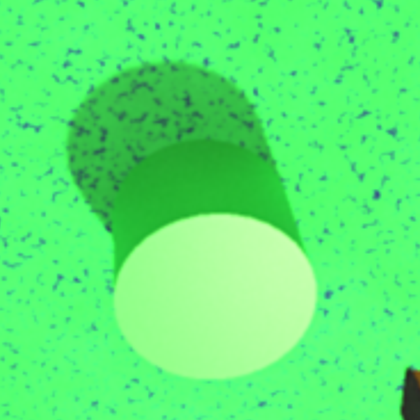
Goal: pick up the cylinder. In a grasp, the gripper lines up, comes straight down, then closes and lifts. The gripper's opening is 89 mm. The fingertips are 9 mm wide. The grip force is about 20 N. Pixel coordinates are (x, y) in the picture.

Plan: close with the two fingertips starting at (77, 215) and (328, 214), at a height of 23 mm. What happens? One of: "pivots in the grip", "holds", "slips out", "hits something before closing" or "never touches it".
holds
